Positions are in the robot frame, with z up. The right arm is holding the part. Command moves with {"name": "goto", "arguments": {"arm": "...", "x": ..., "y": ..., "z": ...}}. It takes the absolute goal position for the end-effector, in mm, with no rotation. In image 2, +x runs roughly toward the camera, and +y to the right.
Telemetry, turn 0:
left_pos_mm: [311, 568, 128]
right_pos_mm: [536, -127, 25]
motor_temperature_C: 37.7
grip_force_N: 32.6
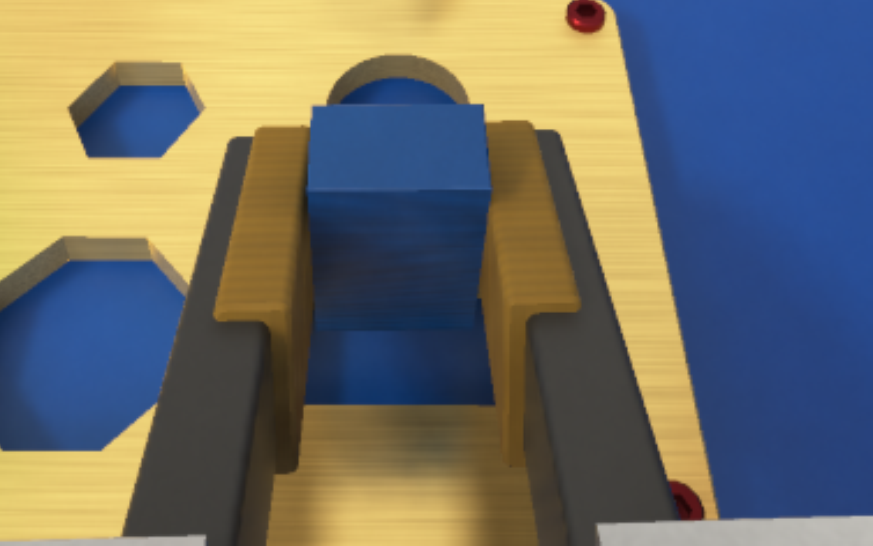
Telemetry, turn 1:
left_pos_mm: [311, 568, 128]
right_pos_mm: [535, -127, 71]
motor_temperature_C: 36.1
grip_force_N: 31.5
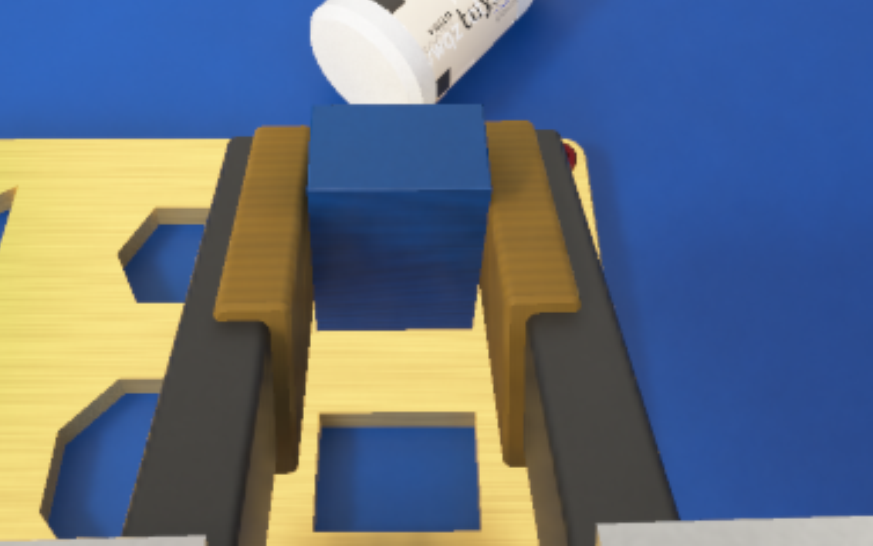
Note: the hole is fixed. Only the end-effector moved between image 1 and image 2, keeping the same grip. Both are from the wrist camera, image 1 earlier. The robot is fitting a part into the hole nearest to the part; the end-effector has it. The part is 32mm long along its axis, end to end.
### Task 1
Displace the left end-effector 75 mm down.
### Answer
{"name": "goto", "arguments": {"arm": "left", "x": 311, "y": 568, "z": 53}}
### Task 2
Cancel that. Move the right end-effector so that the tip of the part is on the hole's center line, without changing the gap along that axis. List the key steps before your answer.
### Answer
Now at [535, -127, 71]
Move by [3, 0, 0]
x: 535 + 3 = 538
y: -127 + 0 = -127
z: 71 + 0 = 71
=> {"name": "goto", "arguments": {"arm": "right", "x": 538, "y": -127, "z": 71}}
